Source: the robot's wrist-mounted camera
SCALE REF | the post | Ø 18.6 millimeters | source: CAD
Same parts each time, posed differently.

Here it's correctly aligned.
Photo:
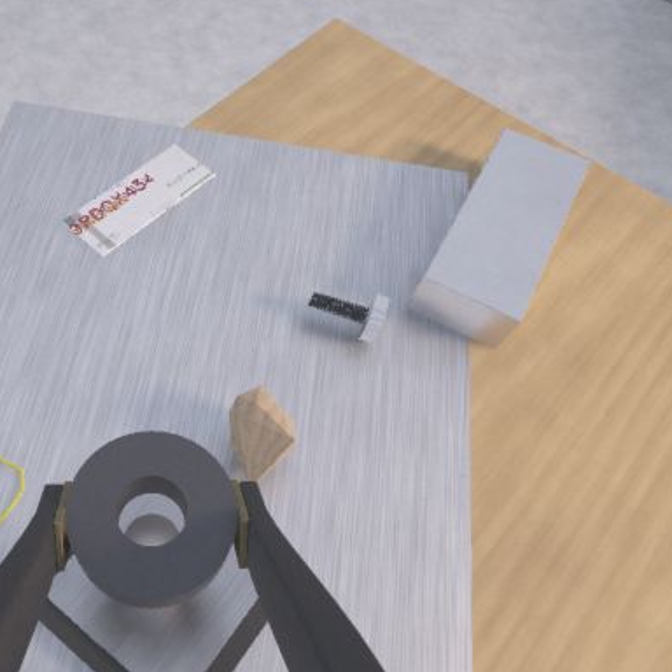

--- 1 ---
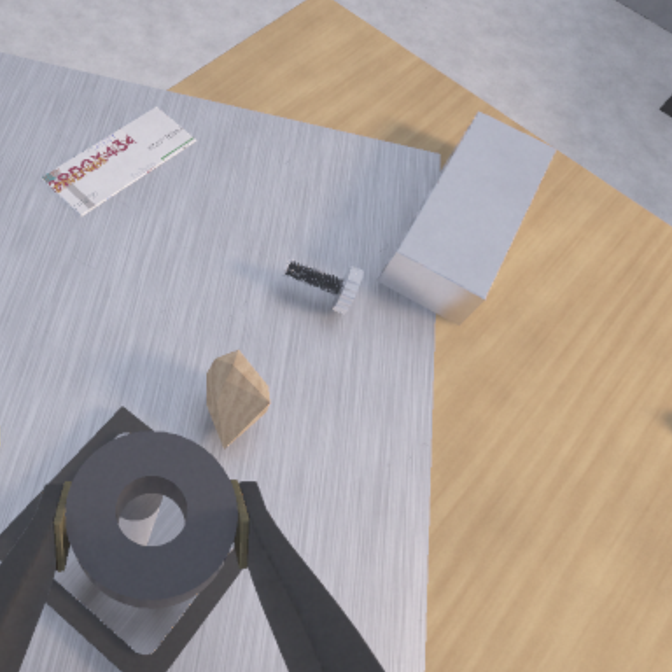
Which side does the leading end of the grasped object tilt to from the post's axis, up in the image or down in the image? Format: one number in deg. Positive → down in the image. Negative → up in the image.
2.2
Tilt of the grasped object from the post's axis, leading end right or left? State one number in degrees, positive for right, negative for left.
4.5
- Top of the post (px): (134, 492)

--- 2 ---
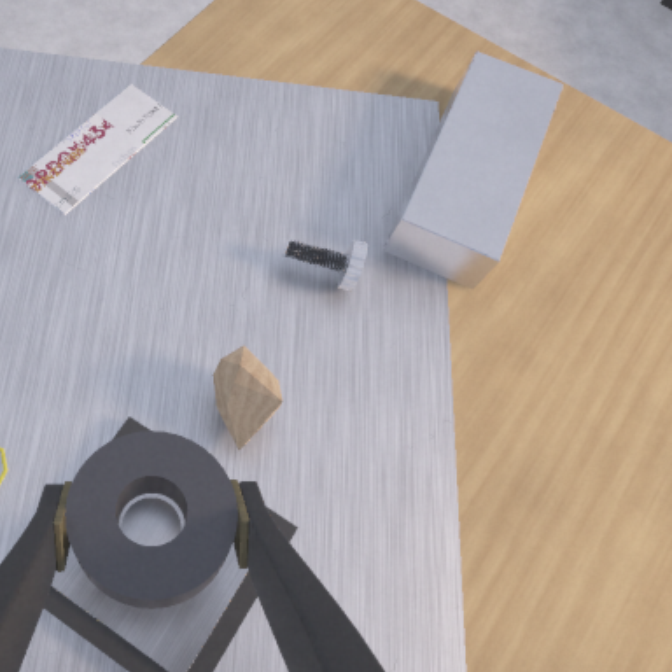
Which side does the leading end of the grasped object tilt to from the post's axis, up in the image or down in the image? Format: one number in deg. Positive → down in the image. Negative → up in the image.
5.8
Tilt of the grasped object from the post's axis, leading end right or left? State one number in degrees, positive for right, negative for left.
1.4
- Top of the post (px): (151, 526)

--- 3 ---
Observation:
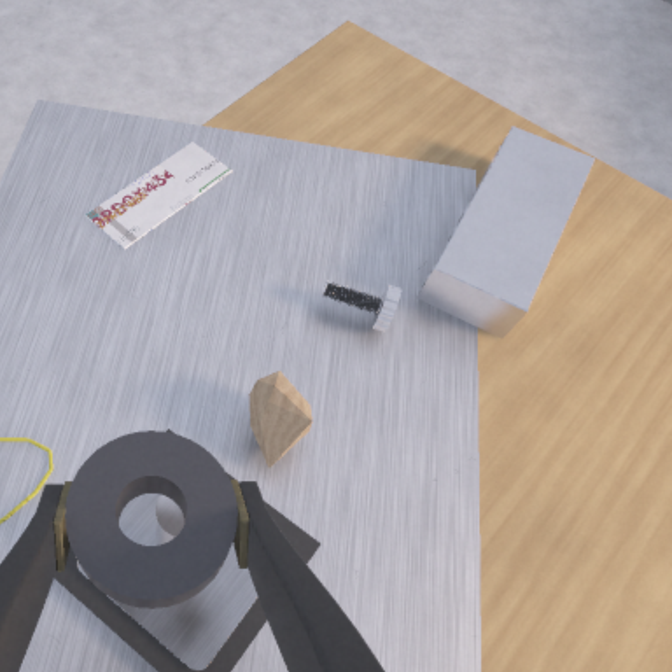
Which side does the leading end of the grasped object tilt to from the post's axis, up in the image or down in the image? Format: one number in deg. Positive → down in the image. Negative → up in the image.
0.1
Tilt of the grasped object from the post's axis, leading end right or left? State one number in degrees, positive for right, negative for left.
0.1
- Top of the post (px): (182, 510)

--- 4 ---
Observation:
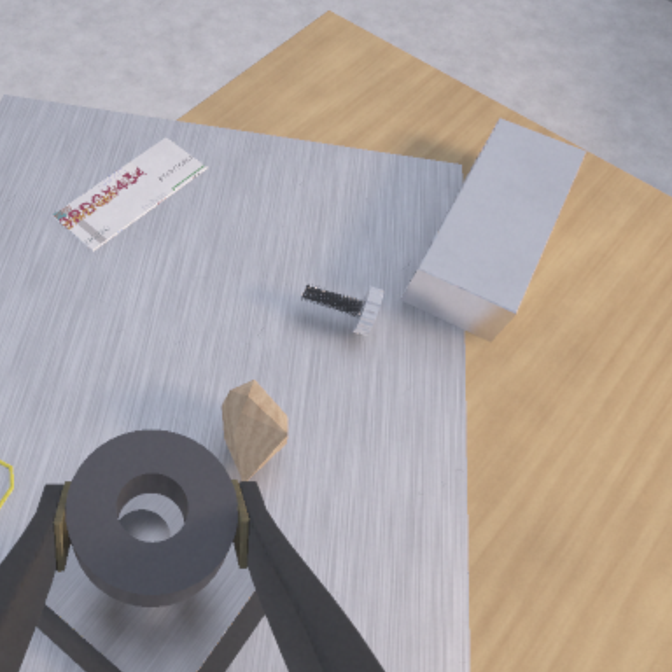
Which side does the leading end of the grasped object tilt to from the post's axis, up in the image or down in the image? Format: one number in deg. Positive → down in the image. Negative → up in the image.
3.0
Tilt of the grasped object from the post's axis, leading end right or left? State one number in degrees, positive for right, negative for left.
-1.4
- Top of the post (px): (141, 538)

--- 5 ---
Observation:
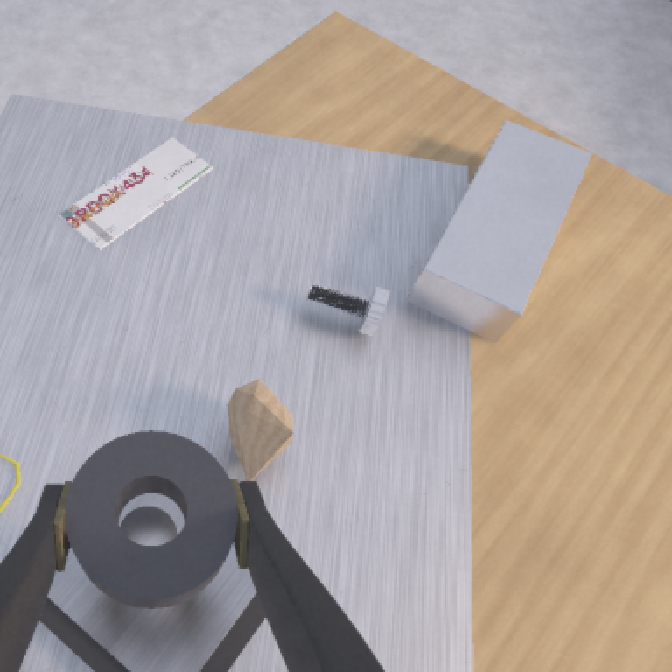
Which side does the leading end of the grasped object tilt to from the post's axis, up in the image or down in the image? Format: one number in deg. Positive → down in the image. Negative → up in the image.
0.0
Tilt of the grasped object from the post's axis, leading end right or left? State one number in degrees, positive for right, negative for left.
0.0
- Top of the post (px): (147, 534)

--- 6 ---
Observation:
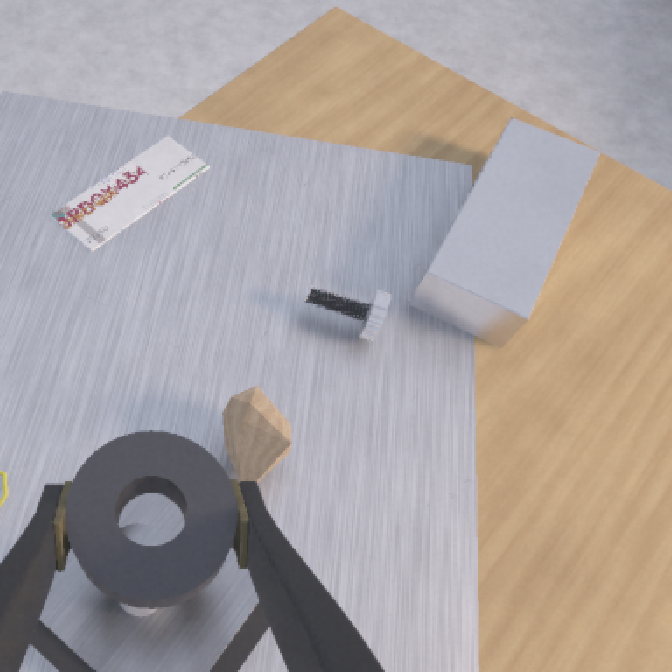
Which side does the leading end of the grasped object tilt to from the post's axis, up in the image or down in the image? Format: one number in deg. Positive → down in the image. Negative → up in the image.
0.0
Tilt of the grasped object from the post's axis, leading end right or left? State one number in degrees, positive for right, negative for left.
0.0
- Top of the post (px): (137, 554)

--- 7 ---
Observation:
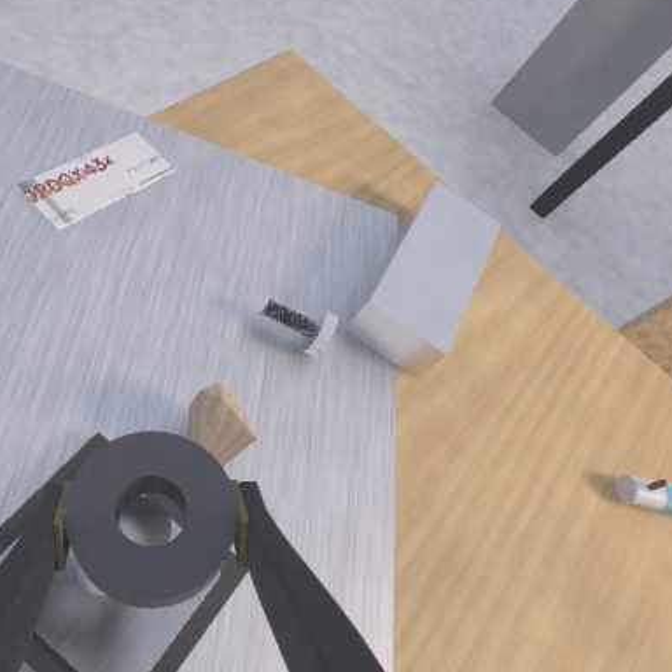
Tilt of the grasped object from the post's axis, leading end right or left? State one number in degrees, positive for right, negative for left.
15.1
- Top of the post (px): (141, 525)
